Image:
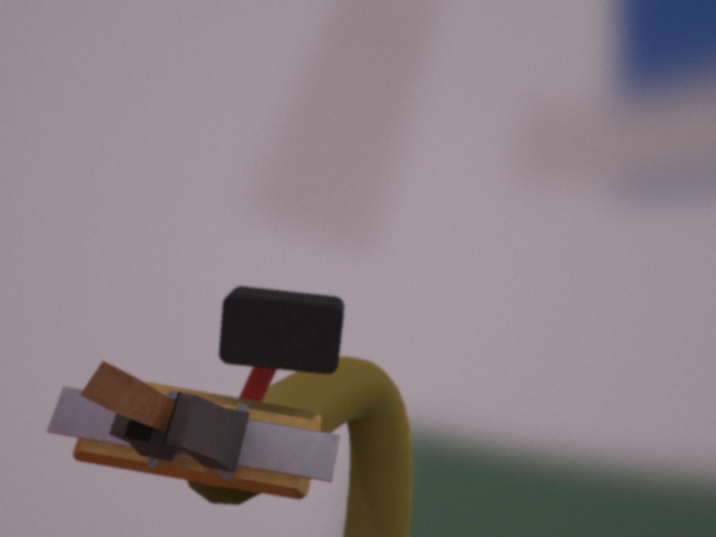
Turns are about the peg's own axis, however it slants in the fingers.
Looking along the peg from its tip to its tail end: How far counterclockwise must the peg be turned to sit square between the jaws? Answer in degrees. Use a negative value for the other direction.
16
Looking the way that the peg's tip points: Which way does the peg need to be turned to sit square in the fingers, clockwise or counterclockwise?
clockwise
